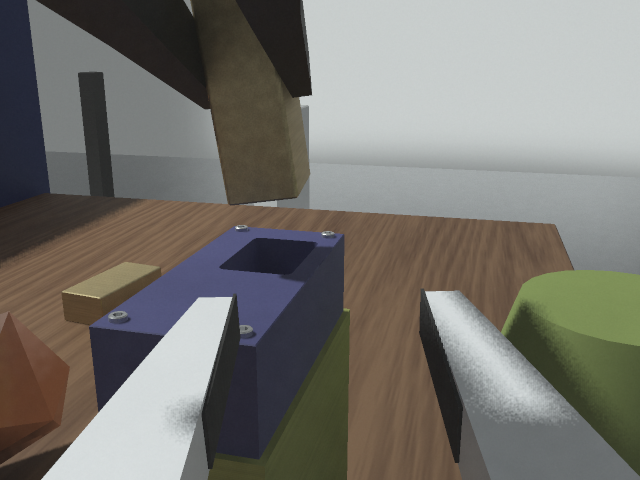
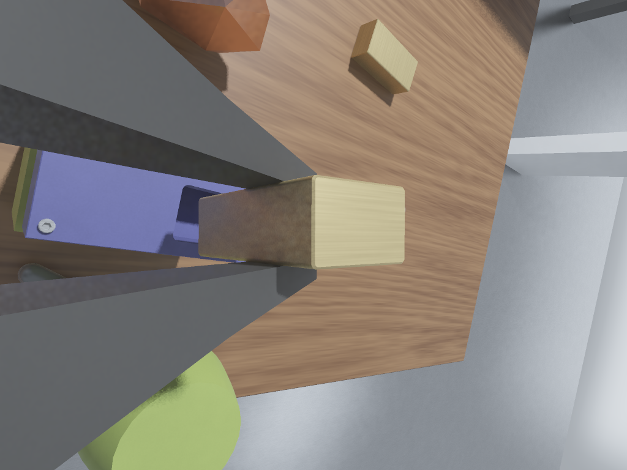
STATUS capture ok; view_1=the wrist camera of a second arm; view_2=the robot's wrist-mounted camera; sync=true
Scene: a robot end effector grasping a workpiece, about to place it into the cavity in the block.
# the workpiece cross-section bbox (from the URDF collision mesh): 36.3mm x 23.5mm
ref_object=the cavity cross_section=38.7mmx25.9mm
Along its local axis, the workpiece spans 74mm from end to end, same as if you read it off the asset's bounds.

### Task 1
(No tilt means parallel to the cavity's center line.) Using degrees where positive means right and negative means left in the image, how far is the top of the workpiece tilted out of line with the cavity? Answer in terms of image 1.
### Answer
-8°
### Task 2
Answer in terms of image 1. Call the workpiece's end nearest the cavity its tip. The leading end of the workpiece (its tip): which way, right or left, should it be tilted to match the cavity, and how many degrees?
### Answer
Left, 8°
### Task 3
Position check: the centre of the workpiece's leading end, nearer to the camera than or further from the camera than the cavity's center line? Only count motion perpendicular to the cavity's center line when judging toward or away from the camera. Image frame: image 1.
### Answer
nearer
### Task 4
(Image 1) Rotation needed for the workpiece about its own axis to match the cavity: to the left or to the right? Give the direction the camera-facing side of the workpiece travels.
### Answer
left
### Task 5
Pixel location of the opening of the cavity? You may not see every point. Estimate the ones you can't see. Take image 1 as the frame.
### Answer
(271, 254)
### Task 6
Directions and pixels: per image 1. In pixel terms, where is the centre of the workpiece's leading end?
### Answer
(272, 189)
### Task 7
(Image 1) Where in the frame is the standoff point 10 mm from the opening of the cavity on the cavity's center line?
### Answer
(270, 227)
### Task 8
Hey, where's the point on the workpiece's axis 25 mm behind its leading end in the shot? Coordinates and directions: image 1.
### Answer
(260, 117)
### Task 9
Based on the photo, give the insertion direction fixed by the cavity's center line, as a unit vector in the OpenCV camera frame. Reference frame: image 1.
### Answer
[0.00, 0.96, 0.29]
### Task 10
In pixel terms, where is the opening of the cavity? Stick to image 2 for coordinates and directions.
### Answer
(217, 219)
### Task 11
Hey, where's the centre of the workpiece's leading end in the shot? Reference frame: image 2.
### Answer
(239, 227)
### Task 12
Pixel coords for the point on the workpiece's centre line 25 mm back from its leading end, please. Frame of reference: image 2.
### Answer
(270, 226)
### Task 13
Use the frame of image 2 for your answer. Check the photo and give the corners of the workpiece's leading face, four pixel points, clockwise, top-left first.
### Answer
(199, 199), (273, 204), (273, 252), (199, 254)
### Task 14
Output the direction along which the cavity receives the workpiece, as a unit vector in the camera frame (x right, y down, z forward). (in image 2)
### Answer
[-0.63, -0.14, 0.76]
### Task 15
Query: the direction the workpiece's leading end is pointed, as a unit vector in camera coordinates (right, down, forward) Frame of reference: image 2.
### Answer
[-0.62, -0.01, 0.78]
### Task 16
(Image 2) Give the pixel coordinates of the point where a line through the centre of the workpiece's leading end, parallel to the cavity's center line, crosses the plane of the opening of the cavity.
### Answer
(215, 221)
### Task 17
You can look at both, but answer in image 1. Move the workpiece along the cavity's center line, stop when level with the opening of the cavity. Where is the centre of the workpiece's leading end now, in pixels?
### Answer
(273, 255)
